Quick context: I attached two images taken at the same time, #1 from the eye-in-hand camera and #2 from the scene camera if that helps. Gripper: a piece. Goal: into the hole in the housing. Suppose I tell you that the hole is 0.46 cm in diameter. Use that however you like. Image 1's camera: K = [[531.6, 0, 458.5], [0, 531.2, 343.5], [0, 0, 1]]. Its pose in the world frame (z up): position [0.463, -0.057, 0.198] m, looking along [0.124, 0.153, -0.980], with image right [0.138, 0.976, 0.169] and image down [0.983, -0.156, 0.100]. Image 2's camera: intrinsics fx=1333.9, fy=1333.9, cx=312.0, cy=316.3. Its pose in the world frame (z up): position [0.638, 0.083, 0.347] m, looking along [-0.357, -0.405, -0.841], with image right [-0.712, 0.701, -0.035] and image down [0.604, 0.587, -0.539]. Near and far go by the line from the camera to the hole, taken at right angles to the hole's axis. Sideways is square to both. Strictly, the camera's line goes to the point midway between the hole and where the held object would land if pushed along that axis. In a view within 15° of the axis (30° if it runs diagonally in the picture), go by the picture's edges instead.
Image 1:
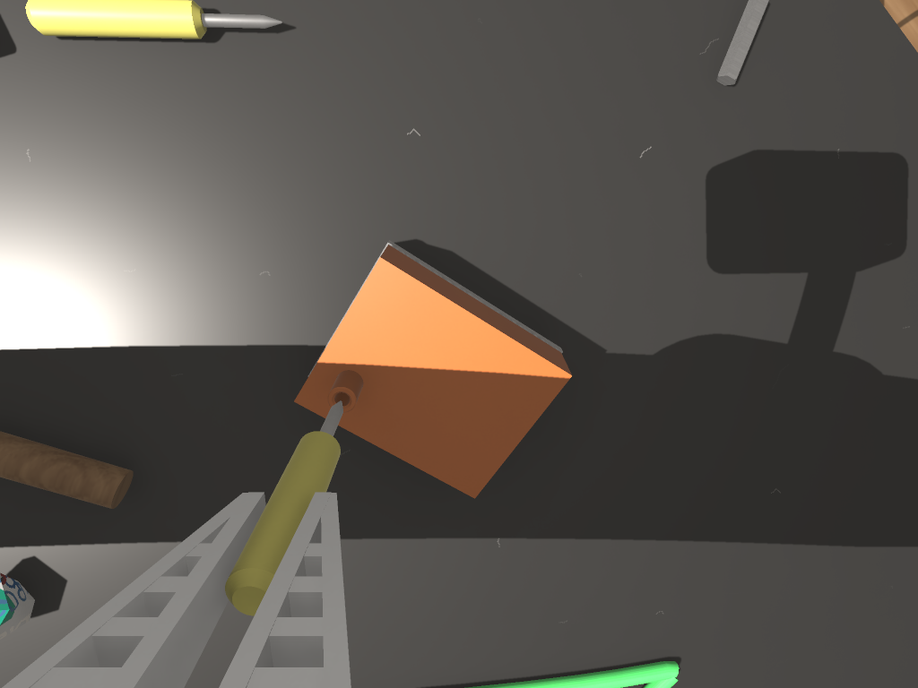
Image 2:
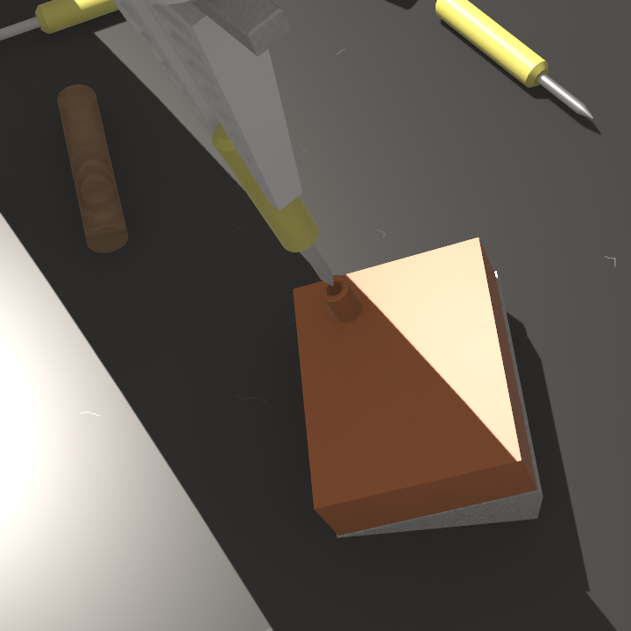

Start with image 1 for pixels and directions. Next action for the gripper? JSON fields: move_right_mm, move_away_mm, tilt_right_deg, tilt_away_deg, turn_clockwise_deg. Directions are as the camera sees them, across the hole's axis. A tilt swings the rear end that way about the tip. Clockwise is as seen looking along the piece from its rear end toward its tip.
{"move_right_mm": 0.1, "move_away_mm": 0.2, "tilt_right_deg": 0, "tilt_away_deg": 0, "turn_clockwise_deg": 0}
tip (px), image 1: (340,401)
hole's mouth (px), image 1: (341,400)
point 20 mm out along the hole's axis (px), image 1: (326,435)
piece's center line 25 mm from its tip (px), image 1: (320,446)
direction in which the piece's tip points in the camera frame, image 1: [0.00, -0.36, 0.93]
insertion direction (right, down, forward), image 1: [0.00, -0.36, 0.93]
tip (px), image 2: (332,285)
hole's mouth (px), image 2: (333,287)
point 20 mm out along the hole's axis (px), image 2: (308,250)
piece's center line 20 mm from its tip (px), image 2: (308,247)
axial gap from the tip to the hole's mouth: 1 mm
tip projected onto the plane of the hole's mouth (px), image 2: (333,287)
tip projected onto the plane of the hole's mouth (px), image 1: (341,399)

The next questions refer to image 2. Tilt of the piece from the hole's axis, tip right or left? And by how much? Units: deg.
0°
